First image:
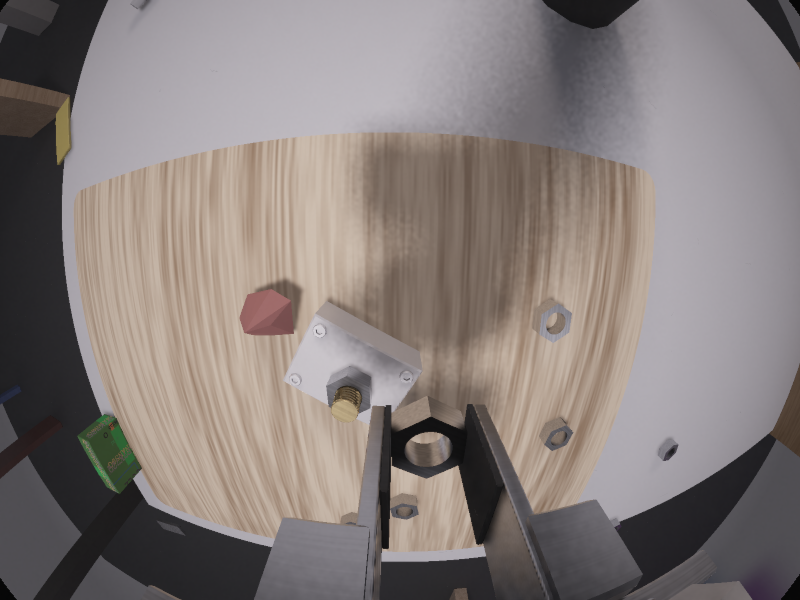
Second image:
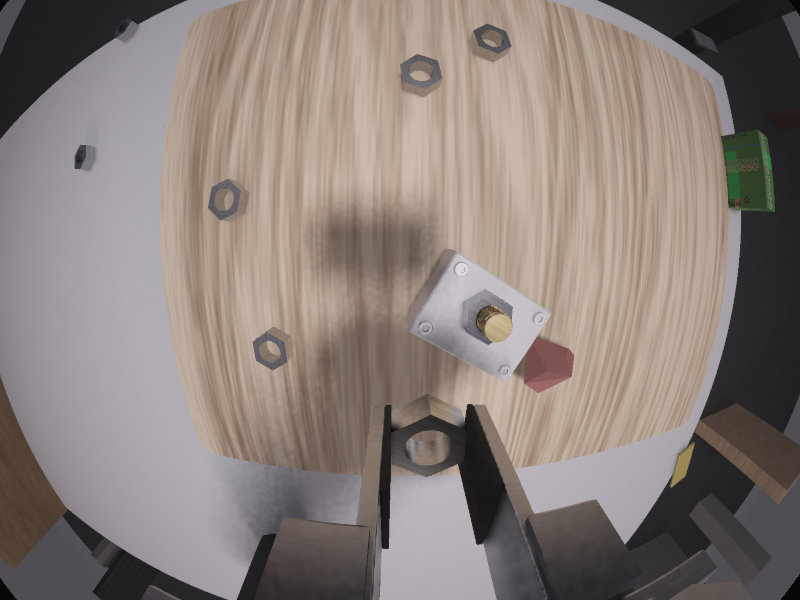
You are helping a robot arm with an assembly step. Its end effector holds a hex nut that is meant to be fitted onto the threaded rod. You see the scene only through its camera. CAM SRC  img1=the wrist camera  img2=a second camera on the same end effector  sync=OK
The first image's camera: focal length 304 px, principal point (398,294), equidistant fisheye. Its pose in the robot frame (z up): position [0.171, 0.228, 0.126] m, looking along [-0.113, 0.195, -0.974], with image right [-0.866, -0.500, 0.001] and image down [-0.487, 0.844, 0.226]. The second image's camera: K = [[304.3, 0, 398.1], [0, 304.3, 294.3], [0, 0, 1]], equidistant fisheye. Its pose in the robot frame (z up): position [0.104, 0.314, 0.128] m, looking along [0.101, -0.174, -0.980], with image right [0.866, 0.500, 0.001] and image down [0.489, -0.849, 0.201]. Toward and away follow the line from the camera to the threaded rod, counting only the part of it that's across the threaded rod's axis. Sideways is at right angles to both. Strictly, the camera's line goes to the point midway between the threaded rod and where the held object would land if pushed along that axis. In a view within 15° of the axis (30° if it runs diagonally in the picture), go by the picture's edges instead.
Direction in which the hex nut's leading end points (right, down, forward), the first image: [0.00, -0.21, 0.98]
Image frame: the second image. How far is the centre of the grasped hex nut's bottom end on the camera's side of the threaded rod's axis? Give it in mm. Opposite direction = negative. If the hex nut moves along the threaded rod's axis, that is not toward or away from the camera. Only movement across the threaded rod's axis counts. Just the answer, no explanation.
-2.3
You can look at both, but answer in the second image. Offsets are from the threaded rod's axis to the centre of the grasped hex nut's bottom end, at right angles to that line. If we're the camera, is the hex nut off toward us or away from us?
away from us
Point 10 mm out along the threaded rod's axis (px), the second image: (507,337)
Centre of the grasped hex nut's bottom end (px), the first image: (425,427)
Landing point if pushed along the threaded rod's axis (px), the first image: (418,374)
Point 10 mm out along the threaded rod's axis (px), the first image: (340,426)
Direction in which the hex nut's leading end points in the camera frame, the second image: [0.00, -0.22, 0.98]
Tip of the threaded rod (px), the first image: (344,412)
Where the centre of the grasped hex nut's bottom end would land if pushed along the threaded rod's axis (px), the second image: (418,374)
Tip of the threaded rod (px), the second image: (498,328)
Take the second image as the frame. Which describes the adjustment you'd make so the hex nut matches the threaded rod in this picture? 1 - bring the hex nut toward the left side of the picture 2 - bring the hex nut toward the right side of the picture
2
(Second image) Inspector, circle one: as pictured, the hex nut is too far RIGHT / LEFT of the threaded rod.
Left
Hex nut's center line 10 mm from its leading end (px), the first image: (428,449)
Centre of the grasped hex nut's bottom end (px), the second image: (425,425)
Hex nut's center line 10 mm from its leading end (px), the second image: (428,448)
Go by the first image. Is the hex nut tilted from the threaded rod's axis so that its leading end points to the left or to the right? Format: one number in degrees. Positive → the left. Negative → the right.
0
